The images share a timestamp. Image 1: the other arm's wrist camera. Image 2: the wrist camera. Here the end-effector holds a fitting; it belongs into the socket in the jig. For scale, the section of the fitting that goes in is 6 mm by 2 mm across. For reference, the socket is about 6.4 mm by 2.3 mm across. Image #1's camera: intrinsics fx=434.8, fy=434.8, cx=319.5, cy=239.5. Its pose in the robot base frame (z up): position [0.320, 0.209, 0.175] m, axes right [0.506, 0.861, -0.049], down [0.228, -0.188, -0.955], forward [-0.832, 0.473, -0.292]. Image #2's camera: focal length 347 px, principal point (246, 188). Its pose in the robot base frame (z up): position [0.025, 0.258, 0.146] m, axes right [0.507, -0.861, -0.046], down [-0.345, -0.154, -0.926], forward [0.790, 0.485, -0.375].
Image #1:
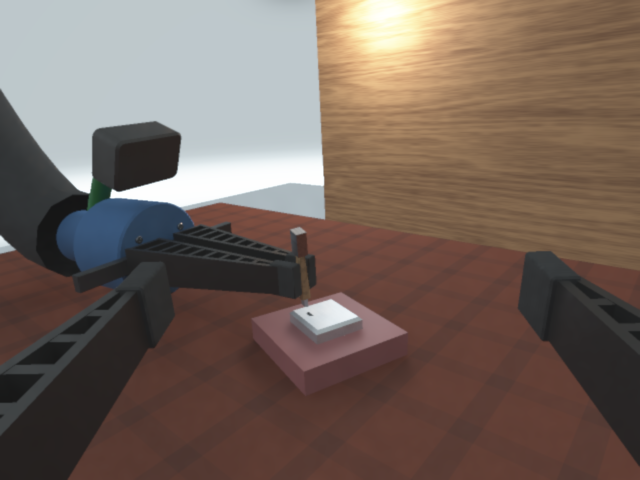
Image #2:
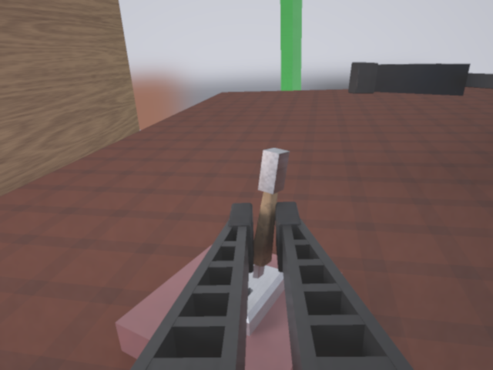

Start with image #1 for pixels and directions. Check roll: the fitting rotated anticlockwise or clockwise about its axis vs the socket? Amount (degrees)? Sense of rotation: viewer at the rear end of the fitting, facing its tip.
clockwise, 2°

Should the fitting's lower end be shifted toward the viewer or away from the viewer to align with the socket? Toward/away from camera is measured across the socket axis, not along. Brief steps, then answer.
Image #1: tip at (304, 304), socket at (309, 314)
Image #2: tip at (258, 275), socket at (247, 292)
Let g be the gap along the axis, d the offset away from image #1's camera, and s the offset to the right in image #1
s ≈ -2.5 mm
In image #1 it looks 5.5 mm out along the axis: 0.89 g + 0.45 d = 5.5
In image #2 it looks 4.3 mm across the axis (right is positive): -0.86 d - 0.51 s = 4.3
Solving: g = 8.0 mm, d = -3.5 mm
So: away

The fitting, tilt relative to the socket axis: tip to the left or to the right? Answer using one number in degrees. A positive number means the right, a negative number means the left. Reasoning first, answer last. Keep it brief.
Tip at (304, 304)
30 mm back along its center line: (300, 259)
If it were straight, that would be at (301, 255)
The difference has a component of 1.1 px to the left
At about 1.83 px/mm, that's 1.1 / 1.83 = 0.6 mm
Its rear end leans asin(0.6 / 30) = 1° that way, so its tip points to the right
So: 1

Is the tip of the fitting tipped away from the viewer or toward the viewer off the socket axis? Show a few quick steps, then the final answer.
If it were straight, the fitting would be seen about 65° from end-on
It's seen about 55° from end-on
Its rear end leans 65 - 55 = 10° toward the viewer, so its tip points away from the viewer
So: away
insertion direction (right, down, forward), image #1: [0.05, 0.96, 0.29]
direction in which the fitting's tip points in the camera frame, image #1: [0.06, 0.89, 0.46]
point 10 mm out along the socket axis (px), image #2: (246, 270)
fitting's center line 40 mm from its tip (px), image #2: (273, 171)
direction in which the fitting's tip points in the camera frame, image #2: [-0.11, 0.95, 0.30]
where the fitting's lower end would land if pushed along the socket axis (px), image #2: (259, 292)
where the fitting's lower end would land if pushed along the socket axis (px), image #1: (305, 317)

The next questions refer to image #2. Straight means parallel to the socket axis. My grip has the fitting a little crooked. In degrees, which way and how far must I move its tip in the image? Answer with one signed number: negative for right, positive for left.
-9°

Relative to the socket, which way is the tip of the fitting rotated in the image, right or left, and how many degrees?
Left, 9 degrees
